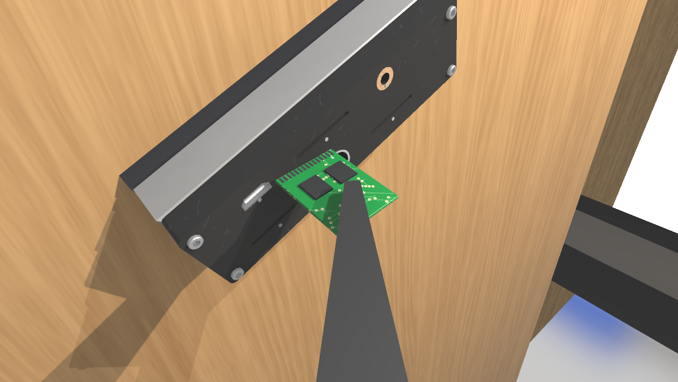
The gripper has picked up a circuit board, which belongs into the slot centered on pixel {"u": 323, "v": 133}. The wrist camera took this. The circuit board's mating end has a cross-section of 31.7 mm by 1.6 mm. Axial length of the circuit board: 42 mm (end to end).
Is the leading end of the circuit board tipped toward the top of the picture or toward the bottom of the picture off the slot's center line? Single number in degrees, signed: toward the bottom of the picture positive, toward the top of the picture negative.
0
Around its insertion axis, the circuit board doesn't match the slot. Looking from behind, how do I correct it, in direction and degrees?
Counter-clockwise by 19°
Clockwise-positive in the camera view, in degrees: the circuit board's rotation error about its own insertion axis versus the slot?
19°
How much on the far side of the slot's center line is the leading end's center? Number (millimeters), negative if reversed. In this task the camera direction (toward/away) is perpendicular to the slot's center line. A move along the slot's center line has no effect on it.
-3
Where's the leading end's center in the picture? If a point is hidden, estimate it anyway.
(304, 164)
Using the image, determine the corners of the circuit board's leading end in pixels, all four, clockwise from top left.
(275, 179), (330, 148), (330, 151), (275, 182)
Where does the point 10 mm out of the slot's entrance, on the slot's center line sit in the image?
(338, 143)
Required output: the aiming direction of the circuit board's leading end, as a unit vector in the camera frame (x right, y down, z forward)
[-0.67, -0.52, 0.54]
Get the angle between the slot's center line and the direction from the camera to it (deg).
51
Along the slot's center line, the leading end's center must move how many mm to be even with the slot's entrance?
3 mm
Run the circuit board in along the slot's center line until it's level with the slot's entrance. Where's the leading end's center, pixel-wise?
(299, 161)
